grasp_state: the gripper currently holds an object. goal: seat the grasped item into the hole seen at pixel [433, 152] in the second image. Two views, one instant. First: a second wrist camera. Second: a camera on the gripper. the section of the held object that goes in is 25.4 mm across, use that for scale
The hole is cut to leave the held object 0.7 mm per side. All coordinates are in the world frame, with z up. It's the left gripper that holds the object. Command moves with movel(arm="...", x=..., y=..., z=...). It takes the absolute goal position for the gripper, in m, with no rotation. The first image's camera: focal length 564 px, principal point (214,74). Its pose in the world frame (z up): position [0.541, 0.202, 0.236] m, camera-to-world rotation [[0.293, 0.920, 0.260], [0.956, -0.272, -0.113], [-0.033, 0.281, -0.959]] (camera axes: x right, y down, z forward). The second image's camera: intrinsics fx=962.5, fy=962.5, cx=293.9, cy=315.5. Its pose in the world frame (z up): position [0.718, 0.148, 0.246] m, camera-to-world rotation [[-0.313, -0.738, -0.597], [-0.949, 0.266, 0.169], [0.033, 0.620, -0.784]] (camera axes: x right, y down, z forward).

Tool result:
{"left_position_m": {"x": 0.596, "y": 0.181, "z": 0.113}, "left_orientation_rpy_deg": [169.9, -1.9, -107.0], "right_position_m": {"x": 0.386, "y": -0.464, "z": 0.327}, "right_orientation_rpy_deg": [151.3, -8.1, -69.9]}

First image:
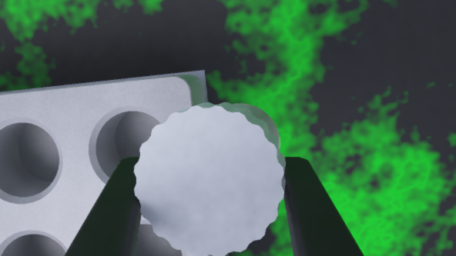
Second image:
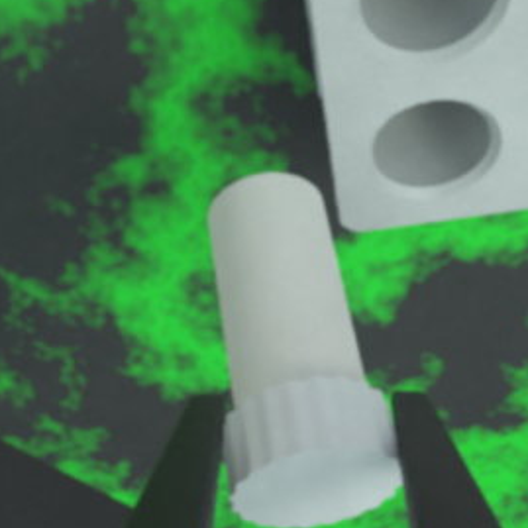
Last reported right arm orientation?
[151.3, -8.1, -69.9]
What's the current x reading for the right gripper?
0.386 m
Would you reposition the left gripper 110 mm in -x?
movel(arm="left", x=0.486, y=0.181, z=0.113)
